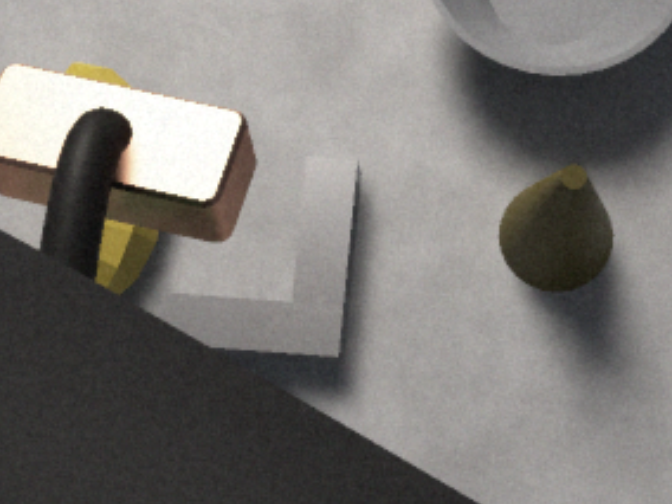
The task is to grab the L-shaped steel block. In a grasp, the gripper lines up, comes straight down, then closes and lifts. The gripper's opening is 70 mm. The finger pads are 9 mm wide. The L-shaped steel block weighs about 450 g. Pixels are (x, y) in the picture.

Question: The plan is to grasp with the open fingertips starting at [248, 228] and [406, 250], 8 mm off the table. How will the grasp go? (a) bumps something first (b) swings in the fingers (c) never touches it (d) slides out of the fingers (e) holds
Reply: e
